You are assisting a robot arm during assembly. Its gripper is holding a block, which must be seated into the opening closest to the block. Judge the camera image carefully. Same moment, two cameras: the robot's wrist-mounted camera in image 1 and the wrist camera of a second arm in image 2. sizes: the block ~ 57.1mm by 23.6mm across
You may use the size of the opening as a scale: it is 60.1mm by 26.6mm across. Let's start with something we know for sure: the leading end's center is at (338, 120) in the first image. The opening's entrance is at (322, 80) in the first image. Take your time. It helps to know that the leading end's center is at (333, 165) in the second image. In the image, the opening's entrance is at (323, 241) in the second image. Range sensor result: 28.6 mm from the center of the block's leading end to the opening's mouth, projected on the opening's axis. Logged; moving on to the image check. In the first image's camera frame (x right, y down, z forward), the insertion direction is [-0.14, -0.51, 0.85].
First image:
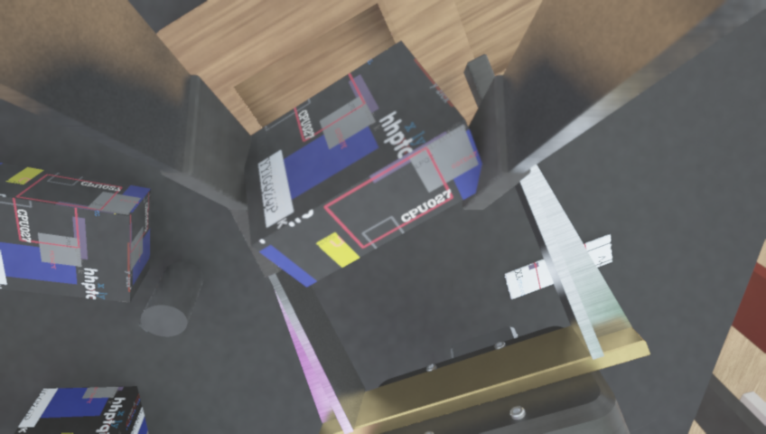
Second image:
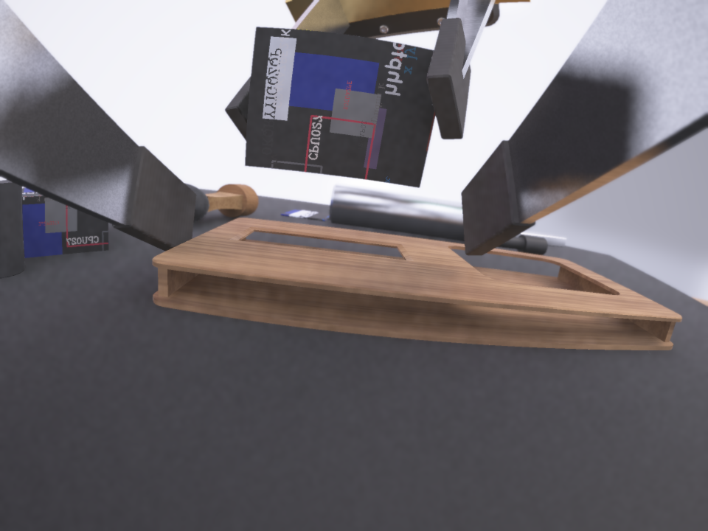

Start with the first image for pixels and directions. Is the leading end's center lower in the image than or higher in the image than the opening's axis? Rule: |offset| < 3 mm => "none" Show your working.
Leading end at (338, 120), opening at (322, 80)
Gap along the axis ≈ 28.6 mm
Pushed straight in, it lands at (335, 97)
Its miss has a component of 17.7 px down in the image
Scale that way ≈ 2.71 px/mm
Offset = 17.7 / 2.71 = 6.5 mm
So: lower

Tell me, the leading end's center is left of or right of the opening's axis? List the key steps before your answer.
Leading end at (338, 120), opening at (322, 80)
Gap along the axis ≈ 28.6 mm
Pushed straight in, it lands at (335, 97)
Its miss has a component of 11.0 px right
Scale that way ≈ 2.66 px/mm
Offset = 11.0 / 2.66 = 4.1 mm
So: right

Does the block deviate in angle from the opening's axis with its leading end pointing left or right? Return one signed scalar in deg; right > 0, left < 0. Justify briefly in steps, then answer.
Leading end at (338, 120)
30 mm back along its center line: (361, 177)
If it were straight, that would be at (344, 155)
The difference has a component of 17.2 px right
At about 3.77 px/mm, that's 17.2 / 3.77 = 4.6 mm
Its back end leans asin(4.6 / 30) = 9° that way, so its leading end points left
So: -9

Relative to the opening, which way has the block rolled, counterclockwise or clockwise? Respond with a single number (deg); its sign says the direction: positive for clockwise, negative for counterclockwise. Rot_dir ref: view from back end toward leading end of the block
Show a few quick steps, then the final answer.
Across its leading end, its midline runs from (265, 165) to (415, 72)
Matched to the opening, that would run from (263, 162) to (417, 75)
So it's rolled about 2° counterclockwise
So: -2

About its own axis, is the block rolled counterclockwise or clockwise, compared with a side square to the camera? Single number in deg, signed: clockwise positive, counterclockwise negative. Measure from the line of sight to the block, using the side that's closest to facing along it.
-11

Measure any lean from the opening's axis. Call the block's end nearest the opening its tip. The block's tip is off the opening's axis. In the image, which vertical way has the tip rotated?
Up

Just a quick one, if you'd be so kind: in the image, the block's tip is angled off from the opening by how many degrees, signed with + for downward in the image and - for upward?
-14°

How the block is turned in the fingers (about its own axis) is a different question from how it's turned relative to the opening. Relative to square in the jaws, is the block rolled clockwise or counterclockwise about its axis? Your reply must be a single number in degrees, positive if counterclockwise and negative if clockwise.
26

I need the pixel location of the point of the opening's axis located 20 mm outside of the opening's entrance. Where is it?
(323, 93)

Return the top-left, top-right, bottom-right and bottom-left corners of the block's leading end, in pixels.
(241, 140), (401, 40), (428, 100), (286, 186)

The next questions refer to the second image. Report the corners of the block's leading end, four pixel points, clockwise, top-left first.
(259, 148), (408, 167), (419, 188), (244, 166)

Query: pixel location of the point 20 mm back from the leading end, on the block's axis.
(341, 109)

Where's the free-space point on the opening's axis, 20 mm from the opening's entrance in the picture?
(329, 188)

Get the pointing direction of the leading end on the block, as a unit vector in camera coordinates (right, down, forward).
[-0.14, 0.85, 0.50]

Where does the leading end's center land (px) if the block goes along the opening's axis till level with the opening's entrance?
(324, 246)

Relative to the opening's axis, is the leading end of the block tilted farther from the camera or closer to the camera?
farther

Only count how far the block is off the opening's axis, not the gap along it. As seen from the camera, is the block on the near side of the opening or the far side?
near

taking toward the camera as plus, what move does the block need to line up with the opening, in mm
-7.7 mm
